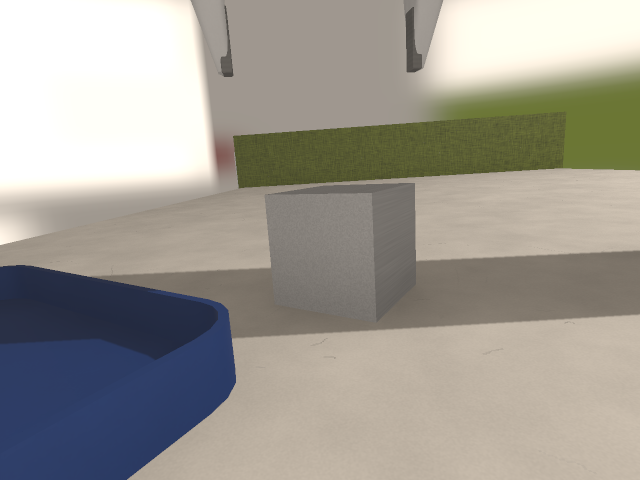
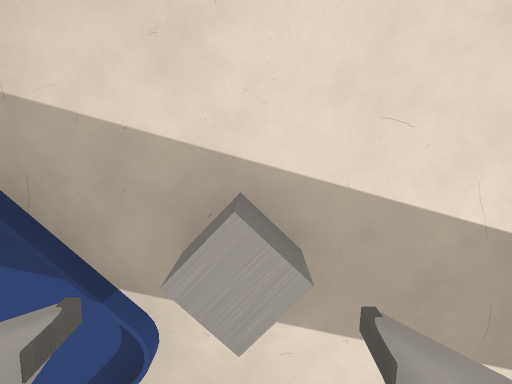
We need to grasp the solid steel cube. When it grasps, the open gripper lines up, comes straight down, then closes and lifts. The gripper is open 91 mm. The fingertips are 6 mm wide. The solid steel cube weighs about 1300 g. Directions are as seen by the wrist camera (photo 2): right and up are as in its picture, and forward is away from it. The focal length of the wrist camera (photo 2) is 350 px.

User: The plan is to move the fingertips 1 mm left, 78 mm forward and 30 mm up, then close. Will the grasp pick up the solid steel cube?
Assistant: No.

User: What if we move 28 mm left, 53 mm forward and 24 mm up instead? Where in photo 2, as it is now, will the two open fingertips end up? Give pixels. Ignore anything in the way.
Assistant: (79, 221) and (268, 227)

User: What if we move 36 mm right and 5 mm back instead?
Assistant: (189, 315) and (481, 324)

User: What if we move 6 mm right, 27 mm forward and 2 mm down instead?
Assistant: (130, 291) and (355, 298)

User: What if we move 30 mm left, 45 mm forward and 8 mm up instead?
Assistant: (64, 260) and (263, 266)

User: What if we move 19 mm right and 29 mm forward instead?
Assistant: (162, 286) and (385, 293)

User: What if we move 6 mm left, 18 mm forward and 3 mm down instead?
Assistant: (89, 303) and (329, 310)
